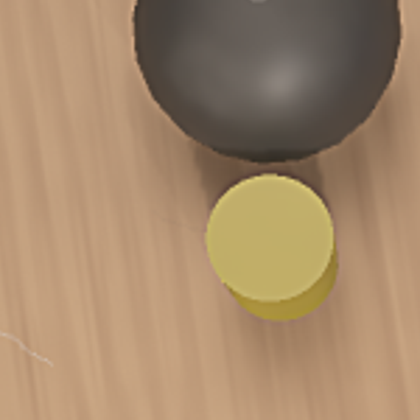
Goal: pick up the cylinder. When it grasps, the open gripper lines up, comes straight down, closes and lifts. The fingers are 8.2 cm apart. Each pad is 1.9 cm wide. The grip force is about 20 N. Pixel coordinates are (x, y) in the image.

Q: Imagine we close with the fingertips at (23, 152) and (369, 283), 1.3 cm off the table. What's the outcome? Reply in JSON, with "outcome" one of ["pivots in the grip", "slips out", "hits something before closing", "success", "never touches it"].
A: {"outcome": "success"}
